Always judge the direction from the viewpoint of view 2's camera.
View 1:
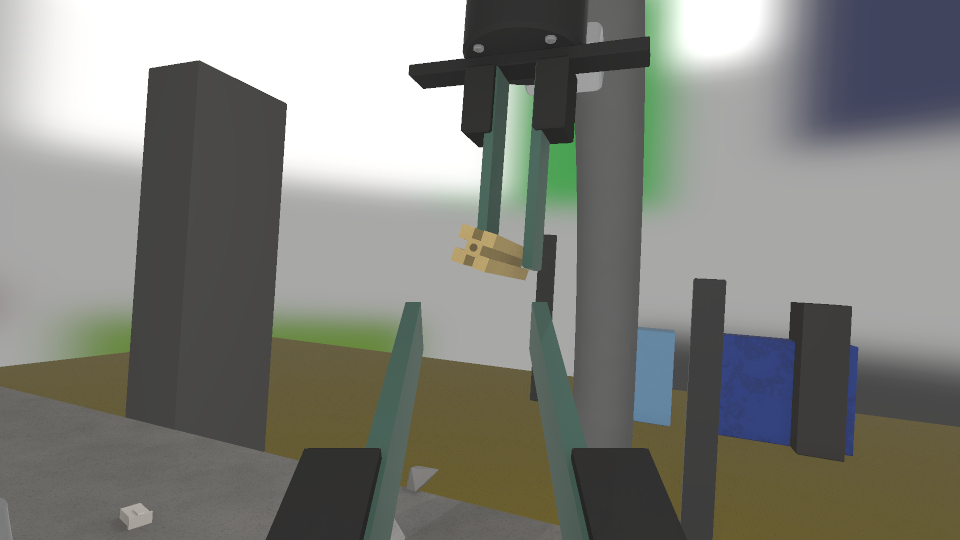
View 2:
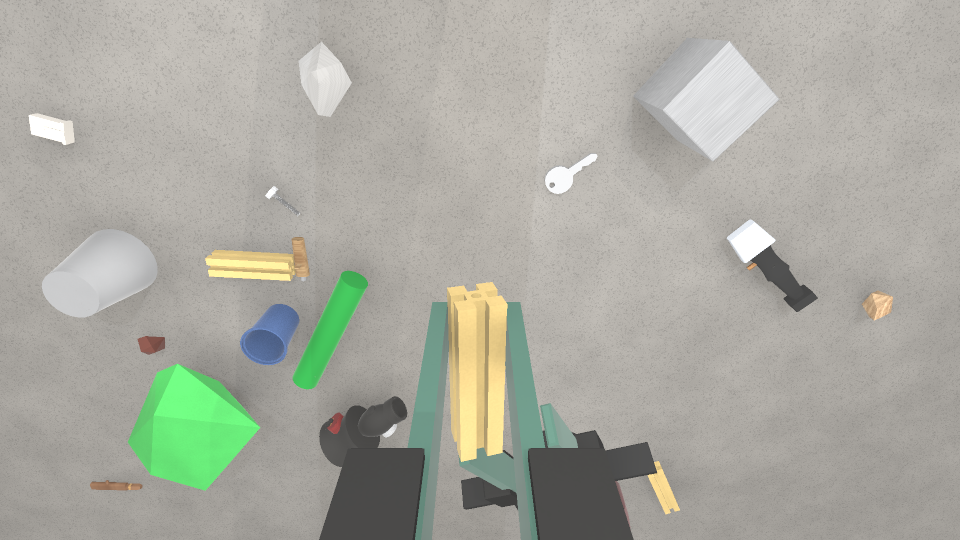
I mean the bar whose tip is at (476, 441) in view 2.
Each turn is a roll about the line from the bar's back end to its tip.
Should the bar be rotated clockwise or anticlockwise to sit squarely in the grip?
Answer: clockwise
